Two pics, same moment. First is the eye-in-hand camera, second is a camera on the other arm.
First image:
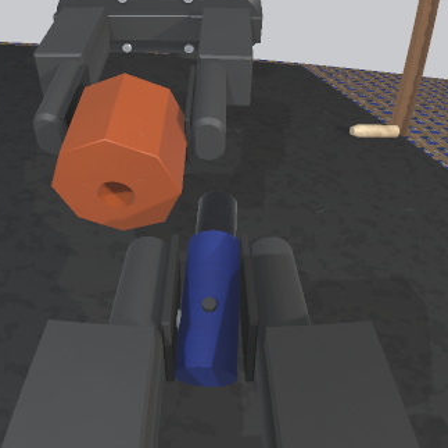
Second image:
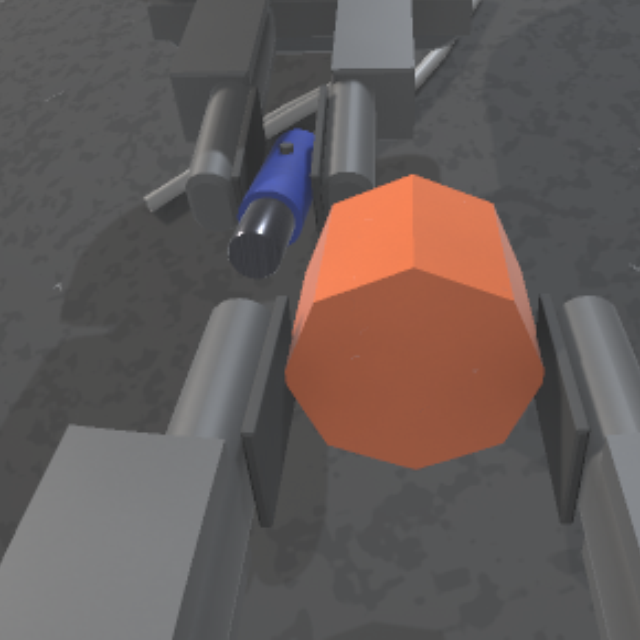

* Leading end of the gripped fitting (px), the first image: (218, 202)
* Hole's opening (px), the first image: (116, 195)
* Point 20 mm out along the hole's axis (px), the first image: (105, 242)
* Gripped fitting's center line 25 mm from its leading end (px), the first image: (213, 268)
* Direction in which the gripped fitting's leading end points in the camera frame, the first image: [0.05, -0.63, 0.77]
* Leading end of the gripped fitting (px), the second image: (253, 256)
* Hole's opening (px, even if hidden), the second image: (412, 281)
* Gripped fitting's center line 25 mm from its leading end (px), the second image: (276, 206)
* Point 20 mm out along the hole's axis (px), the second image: (412, 235)
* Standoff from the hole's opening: 4.4 mm
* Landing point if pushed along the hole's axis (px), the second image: (250, 266)
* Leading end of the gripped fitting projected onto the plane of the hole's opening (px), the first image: (218, 192)
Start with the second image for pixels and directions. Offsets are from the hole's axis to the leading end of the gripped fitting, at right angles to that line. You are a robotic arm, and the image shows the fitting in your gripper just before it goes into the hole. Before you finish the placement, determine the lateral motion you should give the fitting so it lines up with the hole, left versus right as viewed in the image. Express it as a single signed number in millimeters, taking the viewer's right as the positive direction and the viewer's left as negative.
+34.5 mm
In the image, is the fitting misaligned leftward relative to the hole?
Yes
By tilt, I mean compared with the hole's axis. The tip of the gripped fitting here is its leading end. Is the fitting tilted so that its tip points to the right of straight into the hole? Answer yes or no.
no
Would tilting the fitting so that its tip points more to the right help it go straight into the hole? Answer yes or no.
yes
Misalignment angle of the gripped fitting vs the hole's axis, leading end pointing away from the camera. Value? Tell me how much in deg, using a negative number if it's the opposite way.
-0.2
